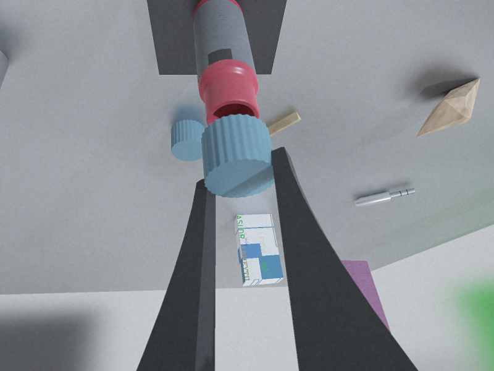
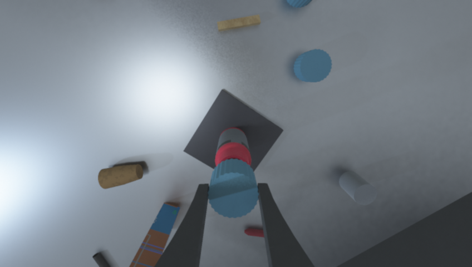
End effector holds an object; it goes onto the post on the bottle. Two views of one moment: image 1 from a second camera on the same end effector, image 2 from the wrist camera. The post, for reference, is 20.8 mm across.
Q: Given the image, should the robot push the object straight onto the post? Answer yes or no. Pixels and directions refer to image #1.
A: No. Move the object 0.8 mm away from the viewer. Then guide it straight on.
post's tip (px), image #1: [233, 119]
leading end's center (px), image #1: [235, 138]
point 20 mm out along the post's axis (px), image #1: [239, 161]
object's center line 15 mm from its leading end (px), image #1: [240, 172]
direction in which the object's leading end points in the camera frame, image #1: [-0.13, -0.86, 0.50]
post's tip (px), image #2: [233, 170]
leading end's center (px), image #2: [233, 179]
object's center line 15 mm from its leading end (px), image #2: [233, 192]
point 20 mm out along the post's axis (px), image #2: [233, 186]
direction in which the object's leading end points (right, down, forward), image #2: [-0.02, -0.25, 0.97]
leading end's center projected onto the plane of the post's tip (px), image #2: [233, 171]
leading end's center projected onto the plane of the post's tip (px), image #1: [232, 118]
